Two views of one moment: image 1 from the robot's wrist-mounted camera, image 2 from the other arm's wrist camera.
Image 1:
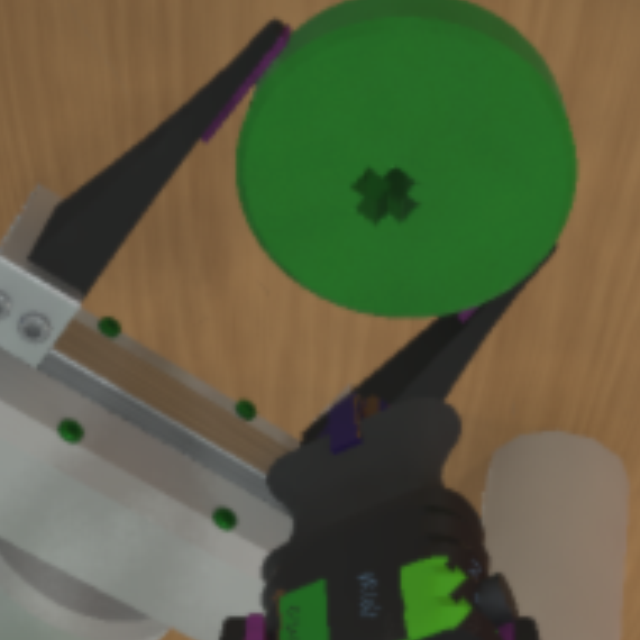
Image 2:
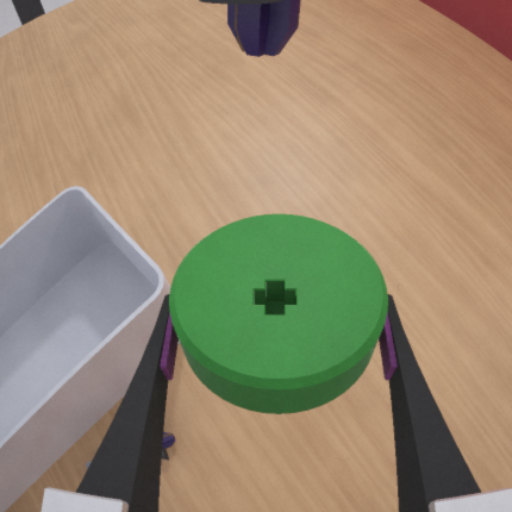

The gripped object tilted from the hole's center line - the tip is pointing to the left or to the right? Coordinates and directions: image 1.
left
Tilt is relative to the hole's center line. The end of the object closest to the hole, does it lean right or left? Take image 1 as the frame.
It leans left.
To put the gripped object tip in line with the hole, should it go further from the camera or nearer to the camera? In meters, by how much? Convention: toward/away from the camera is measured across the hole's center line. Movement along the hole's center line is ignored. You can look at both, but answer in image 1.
further, 0.001 m
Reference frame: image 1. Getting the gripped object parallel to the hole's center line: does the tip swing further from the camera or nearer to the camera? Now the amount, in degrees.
nearer, 1 degree
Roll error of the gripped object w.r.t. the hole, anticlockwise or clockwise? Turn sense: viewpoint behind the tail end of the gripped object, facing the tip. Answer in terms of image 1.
clockwise
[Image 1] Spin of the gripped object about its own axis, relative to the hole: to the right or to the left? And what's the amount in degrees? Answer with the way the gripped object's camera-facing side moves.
right, 25 degrees
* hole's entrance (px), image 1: [384, 196]
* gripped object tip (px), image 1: [358, 409]
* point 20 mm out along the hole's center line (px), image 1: [381, 259]
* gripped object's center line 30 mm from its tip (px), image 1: [376, 596]
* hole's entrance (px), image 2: [274, 296]
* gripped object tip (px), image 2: [260, 52]
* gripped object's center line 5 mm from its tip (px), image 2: [262, 18]
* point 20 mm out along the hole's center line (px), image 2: [274, 233]
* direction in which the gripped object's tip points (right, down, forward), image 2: [-0.07, 0.68, 0.73]
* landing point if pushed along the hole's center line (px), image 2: [268, 298]
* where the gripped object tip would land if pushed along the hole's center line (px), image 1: [375, 192]
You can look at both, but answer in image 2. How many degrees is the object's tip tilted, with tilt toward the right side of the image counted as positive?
-4°
